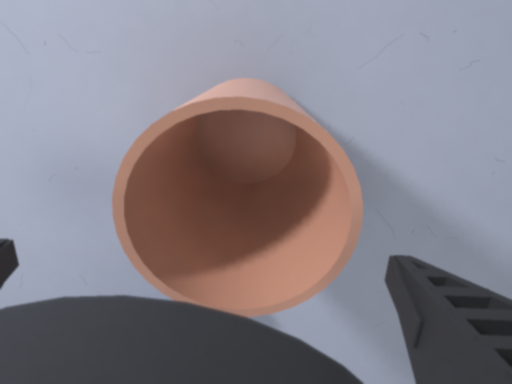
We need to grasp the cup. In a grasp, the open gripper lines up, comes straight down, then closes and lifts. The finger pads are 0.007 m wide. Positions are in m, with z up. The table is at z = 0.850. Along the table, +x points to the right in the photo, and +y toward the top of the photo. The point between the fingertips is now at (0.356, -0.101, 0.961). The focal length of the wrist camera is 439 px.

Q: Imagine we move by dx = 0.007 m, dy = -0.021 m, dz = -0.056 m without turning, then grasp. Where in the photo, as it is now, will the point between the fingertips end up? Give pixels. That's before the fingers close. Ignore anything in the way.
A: (242, 221)

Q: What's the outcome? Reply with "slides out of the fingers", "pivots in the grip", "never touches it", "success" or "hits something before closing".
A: success

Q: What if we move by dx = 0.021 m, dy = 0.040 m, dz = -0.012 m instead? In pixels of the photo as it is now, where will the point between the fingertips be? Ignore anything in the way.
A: (294, 78)

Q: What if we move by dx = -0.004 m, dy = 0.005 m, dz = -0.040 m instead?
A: (205, 173)

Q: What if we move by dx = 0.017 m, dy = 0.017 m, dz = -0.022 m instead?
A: (273, 160)
